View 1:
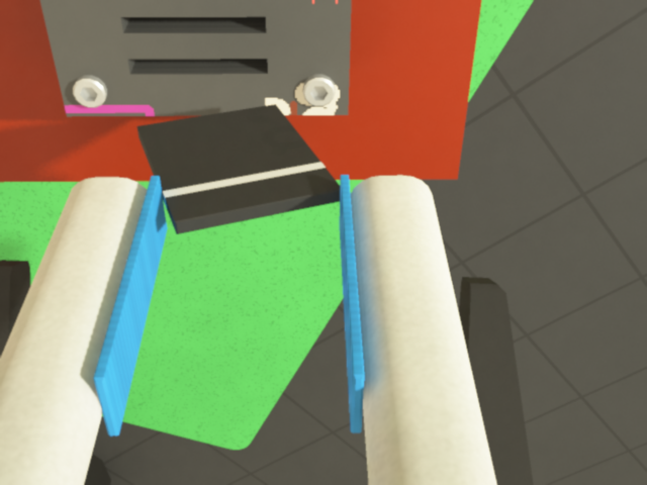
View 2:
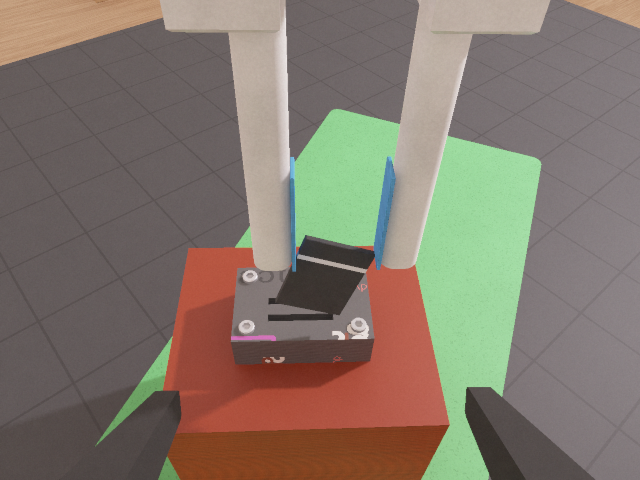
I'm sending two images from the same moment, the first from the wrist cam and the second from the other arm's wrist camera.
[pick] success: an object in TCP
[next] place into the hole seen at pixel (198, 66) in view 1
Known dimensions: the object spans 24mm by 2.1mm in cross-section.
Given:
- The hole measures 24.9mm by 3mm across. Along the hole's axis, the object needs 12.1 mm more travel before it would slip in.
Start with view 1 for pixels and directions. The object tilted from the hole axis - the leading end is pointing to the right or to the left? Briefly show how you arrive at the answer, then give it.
Leading end at (208, 120)
30 mm back along its center line: (257, 204)
If it were straight, that would be at (187, 227)
The difference has a component of 63.3 px to the right
At about 7.18 px/mm, that's 63.3 / 7.18 = 8.8 mm
Its back end leans asin(8.8 / 30) = 17° that way, so its leading end points to the left
=> Left
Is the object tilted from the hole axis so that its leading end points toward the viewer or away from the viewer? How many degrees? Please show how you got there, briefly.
Leading end at (208, 120)
30 mm back along its center line: (257, 204)
If it were straight, that would be at (187, 227)
The difference has a component of 29.7 px toward the viewer
At about 5.69 px/mm, that's 29.7 / 5.69 = 5.2 mm
Its back end leans asin(5.2 / 30) = 10° that way, so its leading end points away from the viewer
=> 10 degrees away
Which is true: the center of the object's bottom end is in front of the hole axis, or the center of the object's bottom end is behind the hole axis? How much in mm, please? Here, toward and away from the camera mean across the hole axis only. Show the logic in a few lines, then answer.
View 1: leading end at (208, 120), hole at (198, 66)
View 2: leading end at (307, 307), hole at (300, 317)
Let g be the gap along the axis, d the offset away from view 1's camera, and s the offset to the right in view 1
s ≈ 3.6 mm
In view 1 it looks 8.2 mm out along the axis: 0.45 g + 0.89 d - 0.02 s = 8.2
In view 2 it looks 3.4 mm out along the axis: 0.56 g - 0.8 d - 0.23 s = 3.4
Solving: g = 12.1 mm, d = 3.2 mm
=> 3.2 mm behind
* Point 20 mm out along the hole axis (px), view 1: (184, 122)
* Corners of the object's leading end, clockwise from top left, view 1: (136, 125), (275, 103), (275, 114), (138, 137)
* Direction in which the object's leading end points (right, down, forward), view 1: [-0.35, -0.52, 0.78]
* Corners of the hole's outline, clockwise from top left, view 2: (267, 314), (333, 313), (333, 319), (267, 321)
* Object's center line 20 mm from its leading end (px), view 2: (327, 270)
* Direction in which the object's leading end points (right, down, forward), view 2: [-0.35, 0.70, 0.62]
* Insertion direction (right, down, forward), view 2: [-0.03, 0.68, 0.74]
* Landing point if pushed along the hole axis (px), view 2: (307, 326)
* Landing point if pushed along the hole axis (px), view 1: (214, 86)
